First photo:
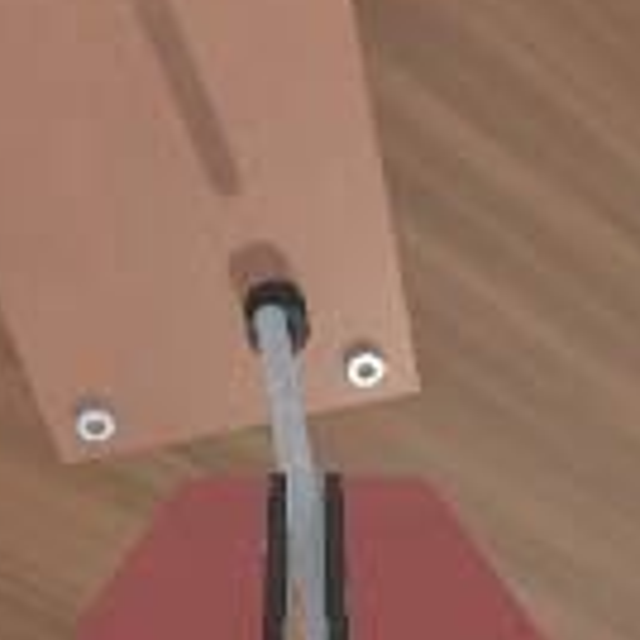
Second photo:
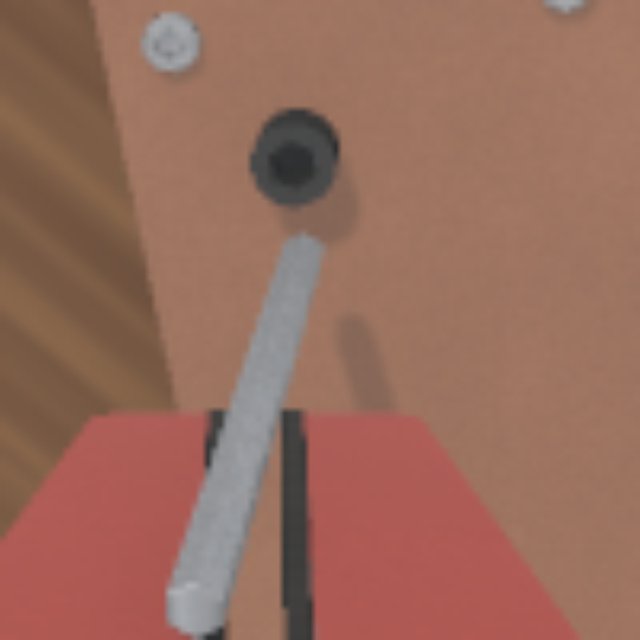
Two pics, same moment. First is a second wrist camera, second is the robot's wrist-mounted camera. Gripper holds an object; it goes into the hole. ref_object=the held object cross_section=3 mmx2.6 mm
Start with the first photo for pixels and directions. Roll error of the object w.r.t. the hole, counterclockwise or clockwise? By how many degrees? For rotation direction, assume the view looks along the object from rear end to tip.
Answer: Unclear from this view: probably between 32° clockwise and 5° counterclockwise. I'd look again from closer, or from another side.
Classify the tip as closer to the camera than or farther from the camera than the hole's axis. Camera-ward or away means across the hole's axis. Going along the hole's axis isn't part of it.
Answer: closer
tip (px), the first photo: (269, 316)
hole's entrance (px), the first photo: (278, 332)
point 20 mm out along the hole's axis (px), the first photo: (297, 469)
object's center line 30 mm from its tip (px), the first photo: (308, 544)
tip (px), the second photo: (303, 251)
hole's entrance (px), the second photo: (292, 165)
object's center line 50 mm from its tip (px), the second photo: (200, 594)
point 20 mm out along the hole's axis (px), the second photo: (266, 252)
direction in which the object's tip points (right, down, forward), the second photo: [0.12, -0.35, 0.93]
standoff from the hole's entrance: 4 mm
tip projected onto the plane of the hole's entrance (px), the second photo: (307, 233)
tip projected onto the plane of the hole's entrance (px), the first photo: (266, 290)
